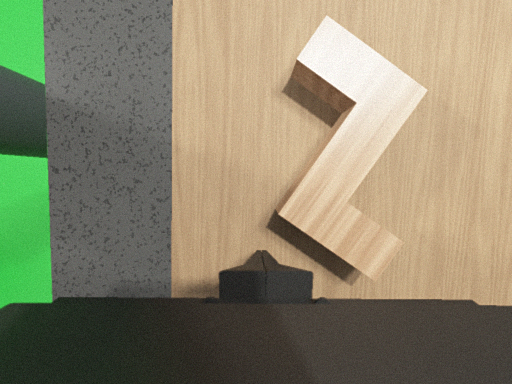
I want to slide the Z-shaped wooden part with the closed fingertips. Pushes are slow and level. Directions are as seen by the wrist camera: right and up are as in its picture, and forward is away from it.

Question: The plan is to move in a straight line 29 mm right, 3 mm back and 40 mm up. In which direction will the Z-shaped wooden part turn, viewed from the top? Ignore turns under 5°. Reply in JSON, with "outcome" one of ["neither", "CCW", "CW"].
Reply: {"outcome": "neither"}
